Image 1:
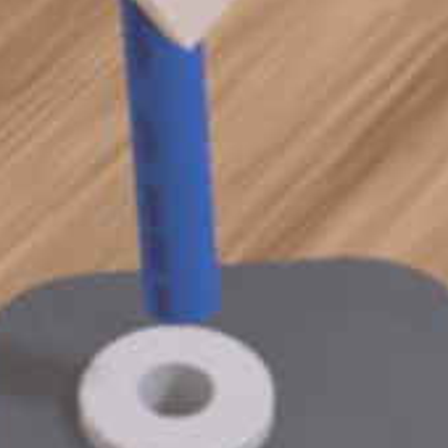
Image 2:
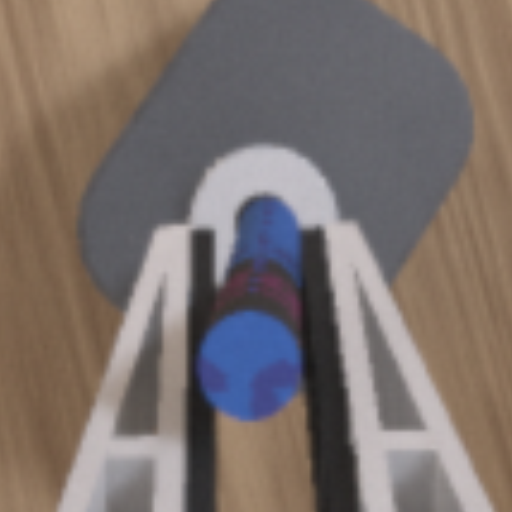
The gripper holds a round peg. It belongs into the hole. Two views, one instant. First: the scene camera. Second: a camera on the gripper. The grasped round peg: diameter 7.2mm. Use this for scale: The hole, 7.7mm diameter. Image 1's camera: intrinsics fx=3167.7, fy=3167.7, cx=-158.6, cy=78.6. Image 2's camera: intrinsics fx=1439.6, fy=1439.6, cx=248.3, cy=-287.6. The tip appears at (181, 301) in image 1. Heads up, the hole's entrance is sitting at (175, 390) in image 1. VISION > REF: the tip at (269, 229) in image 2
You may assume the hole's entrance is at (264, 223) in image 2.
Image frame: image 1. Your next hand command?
Tilt the round peg's rear end 2° right and 2° to the near side, pivoting on its tip. Shift the round peg 0.7 mm left. Then push it straight in.
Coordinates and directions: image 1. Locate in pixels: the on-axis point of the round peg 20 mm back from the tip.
(170, 138)
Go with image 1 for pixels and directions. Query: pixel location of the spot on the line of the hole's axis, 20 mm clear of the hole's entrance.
(173, 240)
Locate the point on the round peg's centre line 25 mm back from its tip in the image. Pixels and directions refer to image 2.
(264, 261)
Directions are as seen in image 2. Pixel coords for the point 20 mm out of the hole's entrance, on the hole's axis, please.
(269, 245)
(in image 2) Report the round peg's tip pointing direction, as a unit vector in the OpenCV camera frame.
[0.03, 0.22, 0.98]
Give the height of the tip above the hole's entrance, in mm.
11.9 mm
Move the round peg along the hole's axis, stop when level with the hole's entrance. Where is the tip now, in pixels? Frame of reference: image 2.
(265, 218)
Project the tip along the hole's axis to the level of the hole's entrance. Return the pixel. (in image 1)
(182, 388)
